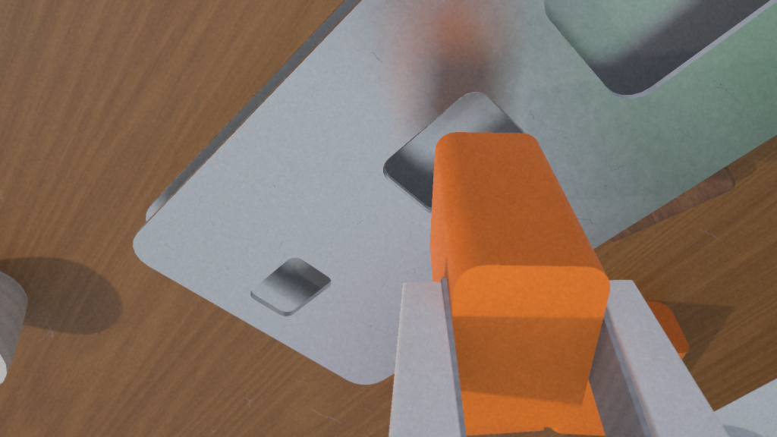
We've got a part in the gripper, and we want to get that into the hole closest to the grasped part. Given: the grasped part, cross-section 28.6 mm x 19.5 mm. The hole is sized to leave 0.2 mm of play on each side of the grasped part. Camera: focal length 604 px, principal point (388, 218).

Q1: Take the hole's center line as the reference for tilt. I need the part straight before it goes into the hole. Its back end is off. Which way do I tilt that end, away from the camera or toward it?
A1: Away from the camera.

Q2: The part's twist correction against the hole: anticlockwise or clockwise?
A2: The twist correction is clockwise.

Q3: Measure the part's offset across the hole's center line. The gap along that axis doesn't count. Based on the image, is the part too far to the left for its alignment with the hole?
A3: No

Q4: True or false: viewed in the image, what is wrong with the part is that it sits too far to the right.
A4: True

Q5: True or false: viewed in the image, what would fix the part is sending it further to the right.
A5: False

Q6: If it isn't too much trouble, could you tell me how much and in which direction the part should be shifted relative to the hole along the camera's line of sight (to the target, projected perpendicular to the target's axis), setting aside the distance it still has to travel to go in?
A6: 2 mm away from the camera

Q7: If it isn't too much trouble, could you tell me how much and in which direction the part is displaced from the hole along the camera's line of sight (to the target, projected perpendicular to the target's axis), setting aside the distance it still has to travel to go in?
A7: 2 mm toward the camera
